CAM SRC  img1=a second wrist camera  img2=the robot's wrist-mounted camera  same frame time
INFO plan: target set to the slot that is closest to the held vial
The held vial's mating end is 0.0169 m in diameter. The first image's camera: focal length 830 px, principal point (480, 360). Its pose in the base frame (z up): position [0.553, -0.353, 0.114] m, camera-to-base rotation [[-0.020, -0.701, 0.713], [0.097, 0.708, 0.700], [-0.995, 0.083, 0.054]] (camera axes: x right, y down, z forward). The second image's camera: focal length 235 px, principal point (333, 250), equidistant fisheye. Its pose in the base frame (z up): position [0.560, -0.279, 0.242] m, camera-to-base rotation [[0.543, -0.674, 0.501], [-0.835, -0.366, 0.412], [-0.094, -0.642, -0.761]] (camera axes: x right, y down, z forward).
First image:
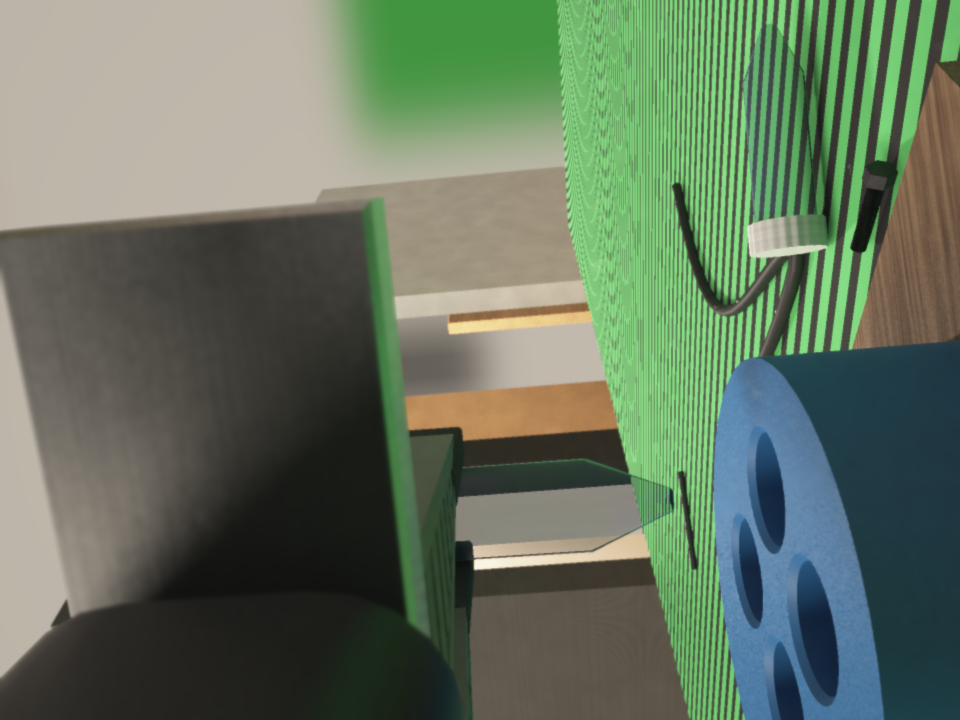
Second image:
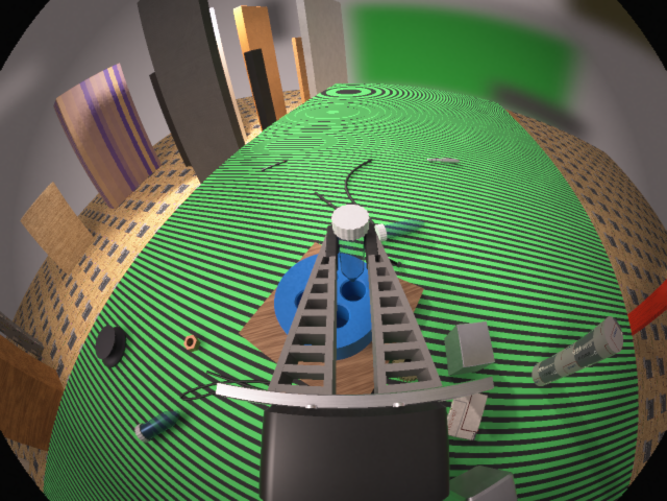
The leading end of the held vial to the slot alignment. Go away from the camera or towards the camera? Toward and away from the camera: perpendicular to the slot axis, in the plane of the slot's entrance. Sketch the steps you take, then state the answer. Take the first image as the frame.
The first image: leading end at (672, 499), slot at (764, 489)
The second image: leading end at (352, 279), slot at (353, 289)
Let g be the gap along the axis, d the offset away from the first image's camera, and s the offset downward in the first image
s ≈ 0.6 mm
In the first image it looks 16.2 mm out along the axis: 0.97 g + 0.26 d = 16.2
In the second image it looks 7.6 mm out along the axis: 0.51 g + 0.8 d - 0.32 s = 7.6
Solving: g = 17.0 mm, d = -1.1 mm
Answer: Away
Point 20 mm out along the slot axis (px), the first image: (654, 497)
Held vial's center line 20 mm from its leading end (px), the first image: (562, 506)
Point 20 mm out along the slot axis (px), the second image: (352, 276)
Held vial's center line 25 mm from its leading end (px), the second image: (352, 260)
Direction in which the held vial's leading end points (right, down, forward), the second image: [0.08, 0.64, 0.77]
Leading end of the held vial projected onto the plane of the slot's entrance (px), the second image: (353, 290)
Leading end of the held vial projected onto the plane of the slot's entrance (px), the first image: (766, 492)
